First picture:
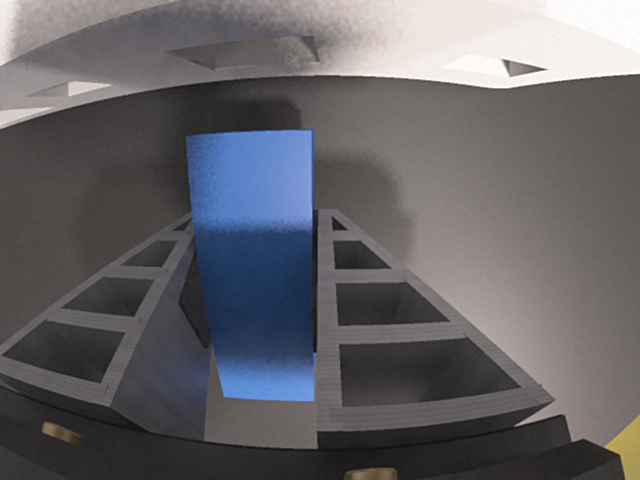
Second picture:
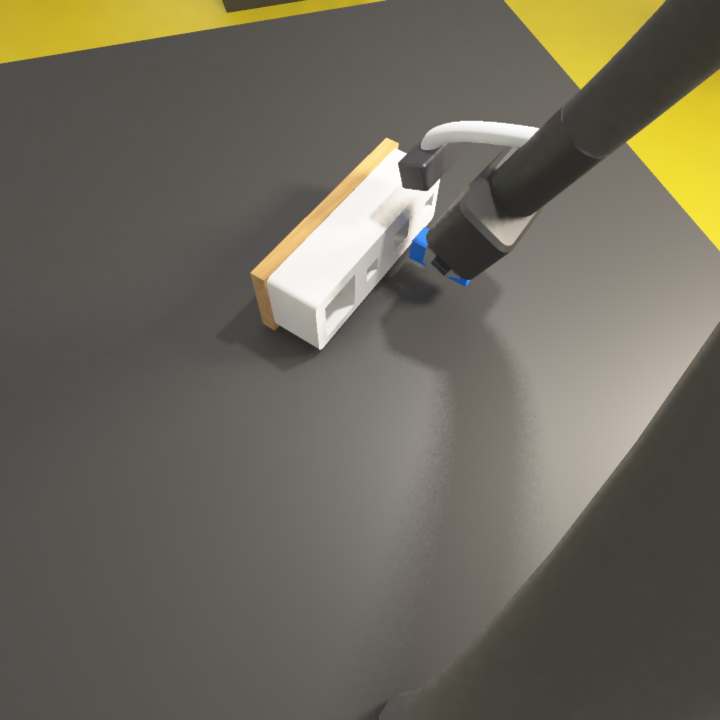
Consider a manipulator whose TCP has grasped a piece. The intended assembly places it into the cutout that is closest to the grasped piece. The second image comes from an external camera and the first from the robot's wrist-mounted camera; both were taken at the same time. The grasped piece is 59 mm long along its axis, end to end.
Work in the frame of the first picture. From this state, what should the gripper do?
Roll the piece 2.8° anticlockwise, as seen from its rear end. Then guide it straight in.

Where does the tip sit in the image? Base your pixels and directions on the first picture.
(257, 130)

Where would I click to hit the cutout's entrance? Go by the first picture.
(252, 55)

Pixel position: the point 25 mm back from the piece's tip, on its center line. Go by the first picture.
(263, 249)

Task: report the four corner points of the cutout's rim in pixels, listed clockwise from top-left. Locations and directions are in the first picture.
(167, 51), (311, 36), (319, 64), (215, 70)

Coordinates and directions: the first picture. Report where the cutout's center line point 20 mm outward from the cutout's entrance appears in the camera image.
(254, 153)

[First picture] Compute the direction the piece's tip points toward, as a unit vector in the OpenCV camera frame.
[0.00, -0.94, -0.33]

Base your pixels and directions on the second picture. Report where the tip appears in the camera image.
(416, 242)

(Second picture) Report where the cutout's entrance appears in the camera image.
(401, 235)

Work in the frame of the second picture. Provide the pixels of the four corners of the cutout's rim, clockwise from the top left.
(409, 218), (407, 236), (393, 253), (395, 234)

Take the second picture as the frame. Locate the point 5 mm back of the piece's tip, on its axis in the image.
(421, 244)

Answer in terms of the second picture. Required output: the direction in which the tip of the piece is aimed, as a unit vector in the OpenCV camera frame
[-0.83, -0.49, 0.28]

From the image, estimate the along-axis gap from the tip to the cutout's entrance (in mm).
15

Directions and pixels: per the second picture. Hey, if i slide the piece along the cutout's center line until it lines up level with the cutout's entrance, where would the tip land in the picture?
(402, 235)

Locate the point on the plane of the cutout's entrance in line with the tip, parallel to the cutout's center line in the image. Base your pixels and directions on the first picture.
(257, 55)
